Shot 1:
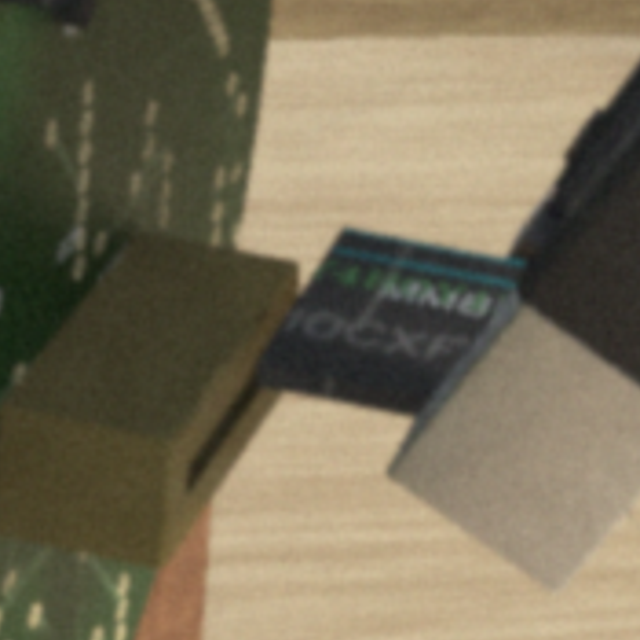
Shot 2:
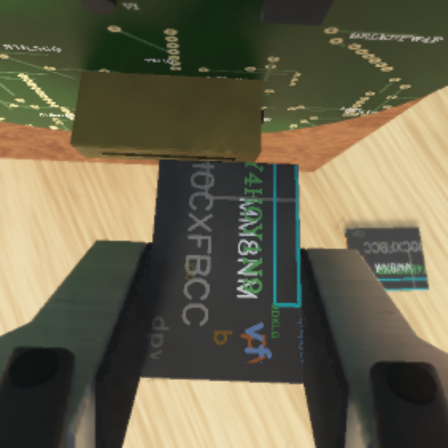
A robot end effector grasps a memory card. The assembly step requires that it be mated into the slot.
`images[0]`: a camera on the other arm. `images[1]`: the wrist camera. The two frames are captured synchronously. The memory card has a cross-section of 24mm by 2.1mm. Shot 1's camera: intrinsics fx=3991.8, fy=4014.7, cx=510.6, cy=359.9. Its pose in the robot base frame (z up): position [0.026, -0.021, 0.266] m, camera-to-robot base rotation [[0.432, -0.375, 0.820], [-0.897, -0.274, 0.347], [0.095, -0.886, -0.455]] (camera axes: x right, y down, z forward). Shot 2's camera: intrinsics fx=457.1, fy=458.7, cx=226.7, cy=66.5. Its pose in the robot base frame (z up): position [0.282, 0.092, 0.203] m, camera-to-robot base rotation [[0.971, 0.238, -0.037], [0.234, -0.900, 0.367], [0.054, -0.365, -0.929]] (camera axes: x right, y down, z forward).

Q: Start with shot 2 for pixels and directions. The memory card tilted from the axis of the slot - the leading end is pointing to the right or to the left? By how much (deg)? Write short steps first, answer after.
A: Leading end at x=228, y=162
30 mm back along its center line: x=222, y=363
If it were straight, that would be at x=222, y=363
The difference has a component of 0.0 px to the right
At about 6.63 px/mm, that's 0.0 / 6.63 = 0.0 mm
Its rear end leans asin(0.0 / 30) = 0° that way
Answer: 0°
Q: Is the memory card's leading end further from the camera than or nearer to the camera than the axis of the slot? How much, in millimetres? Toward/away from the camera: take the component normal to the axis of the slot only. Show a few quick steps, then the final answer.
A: Shot 2: leading end at x=228, y=162, slot at x=168, y=156
Shot 1: leading end at x=298, y=303, slot at x=236, y=411
Let g be the gap along the axis, d the offset away from shot 2's camera, and s the offset to the right in shot 2
s ≈ 10.9 mm
In shot 2 it looks 0.4 mm out along the axis: 0.98 g + 0.18 d - 0.01 s = 0.4
In shot 1 it looks -9.4 mm across the axis (down is positive): 0.88 d - 0.47 s = -9.4
Solving: g = 1.4 mm, d = -4.9 mm
Answer: 4.9 mm nearer
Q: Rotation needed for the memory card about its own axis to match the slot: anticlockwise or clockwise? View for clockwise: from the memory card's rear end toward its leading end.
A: clockwise
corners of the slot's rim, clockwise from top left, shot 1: x=284, y=328, x=281, y=360, x=186, y=498, x=188, y=465
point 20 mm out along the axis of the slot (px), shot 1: x=482, y=461
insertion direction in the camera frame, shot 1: [-0.97, -0.19, 0.17]
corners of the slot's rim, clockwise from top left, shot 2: x=98, y=151, x=235, y=157, x=234, y=160, x=102, y=154
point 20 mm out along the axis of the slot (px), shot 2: x=158, y=275
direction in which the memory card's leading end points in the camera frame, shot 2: [0.03, -0.93, 0.37]
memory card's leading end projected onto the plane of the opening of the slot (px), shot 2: x=229, y=154
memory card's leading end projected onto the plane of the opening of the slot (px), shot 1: x=281, y=299
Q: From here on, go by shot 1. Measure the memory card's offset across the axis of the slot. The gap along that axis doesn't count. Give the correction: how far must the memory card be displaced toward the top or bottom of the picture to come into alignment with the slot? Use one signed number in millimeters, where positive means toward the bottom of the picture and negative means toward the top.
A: +9.3 mm
